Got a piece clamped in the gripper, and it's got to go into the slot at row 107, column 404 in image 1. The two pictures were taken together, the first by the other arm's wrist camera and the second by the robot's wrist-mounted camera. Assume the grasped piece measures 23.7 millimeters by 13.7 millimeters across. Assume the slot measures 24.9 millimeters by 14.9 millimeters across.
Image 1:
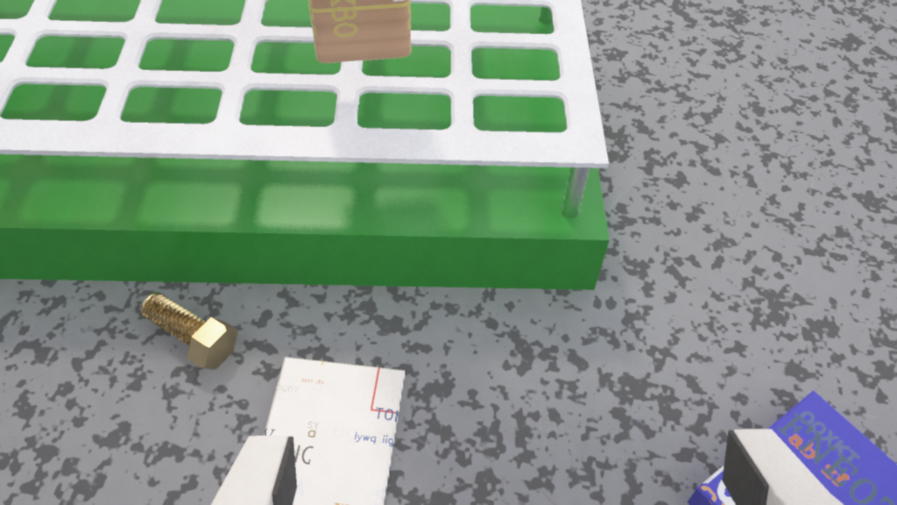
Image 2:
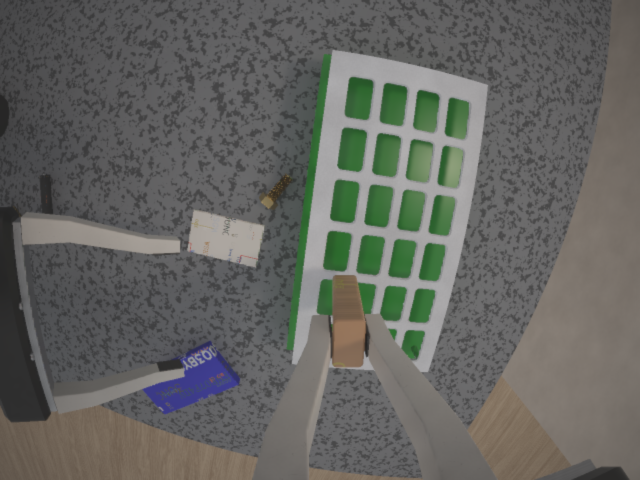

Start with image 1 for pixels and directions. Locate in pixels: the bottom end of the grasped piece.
[362, 43]
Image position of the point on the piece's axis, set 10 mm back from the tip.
[360, 12]
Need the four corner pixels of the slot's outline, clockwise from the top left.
[359, 87], [451, 90], [451, 128], [355, 125]
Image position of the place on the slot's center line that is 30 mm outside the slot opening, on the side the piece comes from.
[403, 11]
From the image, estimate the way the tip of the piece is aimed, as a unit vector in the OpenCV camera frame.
[-0.03, 0.56, 0.83]
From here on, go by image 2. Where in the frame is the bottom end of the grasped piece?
[344, 293]
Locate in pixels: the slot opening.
[330, 298]
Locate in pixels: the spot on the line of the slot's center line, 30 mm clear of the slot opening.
[333, 320]
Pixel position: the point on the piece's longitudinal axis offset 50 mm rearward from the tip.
[347, 335]
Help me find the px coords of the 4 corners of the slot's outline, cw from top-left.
[321, 278], [345, 281], [338, 317], [315, 315]
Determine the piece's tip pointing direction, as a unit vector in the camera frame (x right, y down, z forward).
[0.04, -0.22, 0.97]
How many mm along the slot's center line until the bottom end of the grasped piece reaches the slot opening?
16.0 mm
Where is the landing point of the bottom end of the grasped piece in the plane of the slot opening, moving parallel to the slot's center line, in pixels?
[341, 283]
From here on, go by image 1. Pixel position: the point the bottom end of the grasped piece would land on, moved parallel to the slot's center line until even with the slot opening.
[365, 92]
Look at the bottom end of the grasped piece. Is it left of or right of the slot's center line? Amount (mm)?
Left, 10.3 mm
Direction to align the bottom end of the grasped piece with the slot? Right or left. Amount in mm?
Right, 10.3 mm
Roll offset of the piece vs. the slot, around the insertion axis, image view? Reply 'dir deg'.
ccw 8
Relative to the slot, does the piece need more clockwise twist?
Yes.
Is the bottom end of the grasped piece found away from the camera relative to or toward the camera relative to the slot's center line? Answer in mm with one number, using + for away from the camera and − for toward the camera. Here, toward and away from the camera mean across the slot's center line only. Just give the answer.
6.4
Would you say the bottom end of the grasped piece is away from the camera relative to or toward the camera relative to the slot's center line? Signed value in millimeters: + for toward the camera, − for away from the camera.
-6.4
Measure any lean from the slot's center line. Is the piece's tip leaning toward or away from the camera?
It's leaning away from the camera.
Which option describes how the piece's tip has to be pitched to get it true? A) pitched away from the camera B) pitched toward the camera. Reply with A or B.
B
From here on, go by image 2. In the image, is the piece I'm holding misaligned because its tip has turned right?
Yes
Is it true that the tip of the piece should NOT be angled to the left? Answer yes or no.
no
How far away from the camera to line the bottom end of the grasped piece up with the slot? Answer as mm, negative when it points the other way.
8.2
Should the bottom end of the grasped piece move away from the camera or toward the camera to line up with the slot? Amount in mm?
Away, 8.2 mm
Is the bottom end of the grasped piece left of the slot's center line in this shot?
No
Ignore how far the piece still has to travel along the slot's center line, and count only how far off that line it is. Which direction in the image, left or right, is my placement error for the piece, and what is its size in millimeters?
Right, 8.9 mm
